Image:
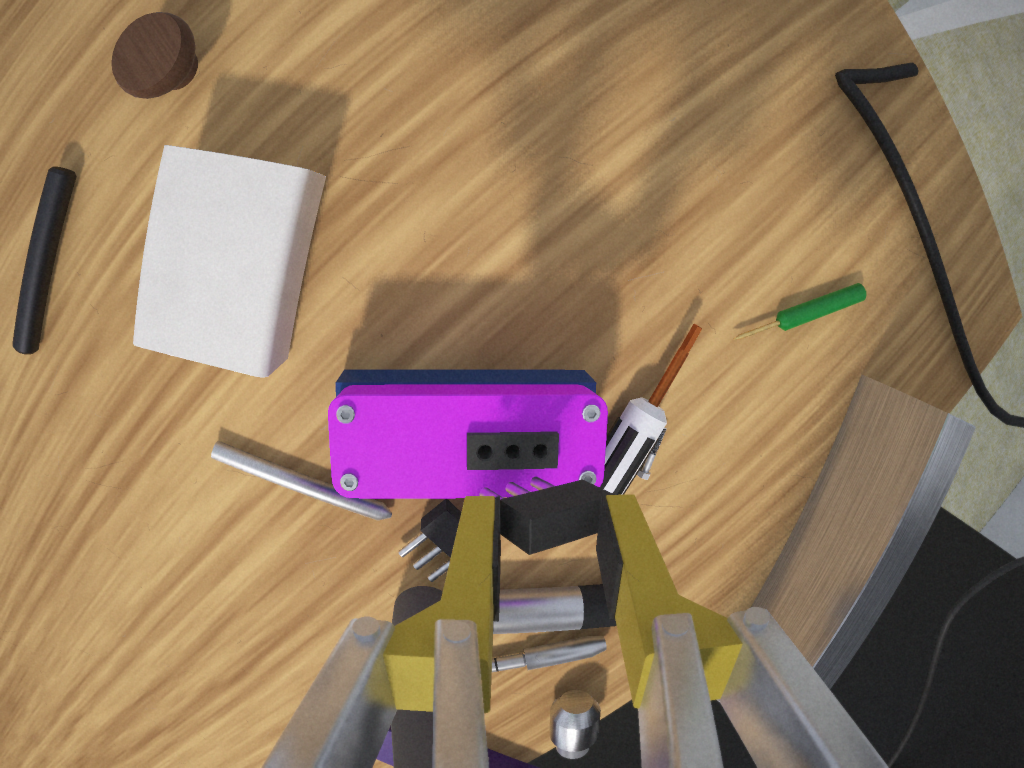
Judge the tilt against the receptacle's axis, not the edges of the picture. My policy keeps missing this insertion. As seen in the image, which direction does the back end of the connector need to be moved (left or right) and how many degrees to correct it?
Left, 23 degrees
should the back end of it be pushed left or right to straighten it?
left
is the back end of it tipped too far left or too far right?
right
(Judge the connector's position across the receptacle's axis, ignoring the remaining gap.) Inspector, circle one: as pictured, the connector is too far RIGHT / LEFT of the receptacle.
Left
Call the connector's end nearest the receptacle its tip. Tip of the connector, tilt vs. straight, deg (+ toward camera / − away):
10°
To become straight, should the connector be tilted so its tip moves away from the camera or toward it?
It should be tilted so its tip moves away from the camera.
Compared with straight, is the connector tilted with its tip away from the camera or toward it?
It's tilted with its tip toward the camera.
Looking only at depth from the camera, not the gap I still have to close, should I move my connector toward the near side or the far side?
Toward the near side.
